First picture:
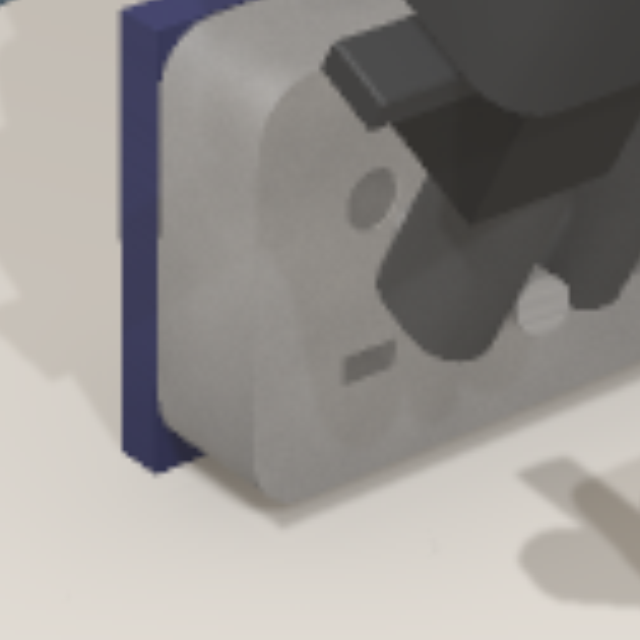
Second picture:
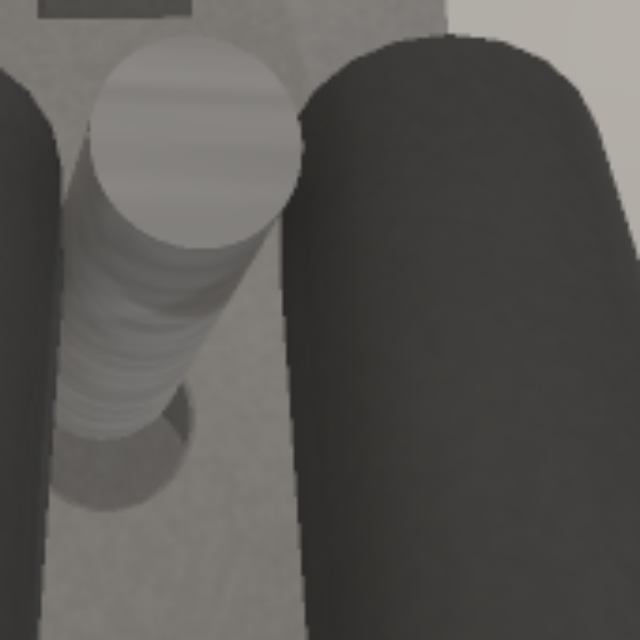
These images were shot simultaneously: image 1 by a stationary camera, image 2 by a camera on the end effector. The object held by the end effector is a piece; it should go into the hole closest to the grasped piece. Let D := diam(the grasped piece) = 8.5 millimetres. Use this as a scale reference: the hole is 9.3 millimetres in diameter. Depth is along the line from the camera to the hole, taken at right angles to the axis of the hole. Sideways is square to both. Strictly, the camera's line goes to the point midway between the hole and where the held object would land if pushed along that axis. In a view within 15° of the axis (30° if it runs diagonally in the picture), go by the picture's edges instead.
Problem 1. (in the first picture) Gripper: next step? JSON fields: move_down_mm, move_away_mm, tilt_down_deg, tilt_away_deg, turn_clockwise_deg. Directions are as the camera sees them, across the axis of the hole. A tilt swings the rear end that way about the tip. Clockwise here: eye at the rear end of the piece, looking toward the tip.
{"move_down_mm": 0.0, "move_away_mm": 0.0, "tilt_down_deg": -1, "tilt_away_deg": 10, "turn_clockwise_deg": 0}
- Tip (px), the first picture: [418, 226]
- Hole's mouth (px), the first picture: [373, 200]
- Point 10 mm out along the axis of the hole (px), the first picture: [418, 227]
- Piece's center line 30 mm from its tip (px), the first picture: [534, 300]
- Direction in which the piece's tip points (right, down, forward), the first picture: [-0.43, -0.30, 0.85]
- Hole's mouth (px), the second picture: [107, 417]
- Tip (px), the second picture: [102, 351]
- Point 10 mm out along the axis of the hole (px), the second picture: [101, 350]
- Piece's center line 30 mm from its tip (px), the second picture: [188, 157]
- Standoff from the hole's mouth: 0.99 cm
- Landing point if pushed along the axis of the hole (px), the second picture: [107, 417]
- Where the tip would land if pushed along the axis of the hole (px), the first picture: [373, 200]

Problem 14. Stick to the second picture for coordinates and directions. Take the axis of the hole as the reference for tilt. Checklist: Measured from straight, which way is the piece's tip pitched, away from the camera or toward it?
The tip is pitched 7.0° away from the camera.

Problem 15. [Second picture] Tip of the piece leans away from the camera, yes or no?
Yes
